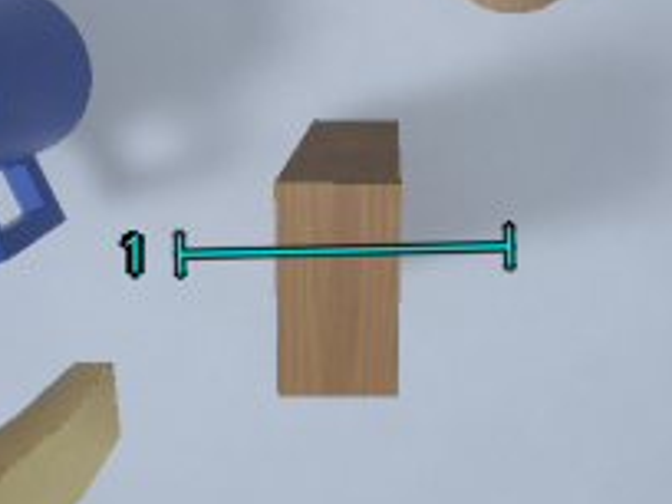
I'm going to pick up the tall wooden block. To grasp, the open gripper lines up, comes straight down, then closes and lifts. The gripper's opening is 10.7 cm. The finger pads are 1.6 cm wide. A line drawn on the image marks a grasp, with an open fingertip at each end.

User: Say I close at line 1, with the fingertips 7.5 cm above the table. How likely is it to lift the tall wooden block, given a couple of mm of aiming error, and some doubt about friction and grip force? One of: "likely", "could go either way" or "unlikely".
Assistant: likely
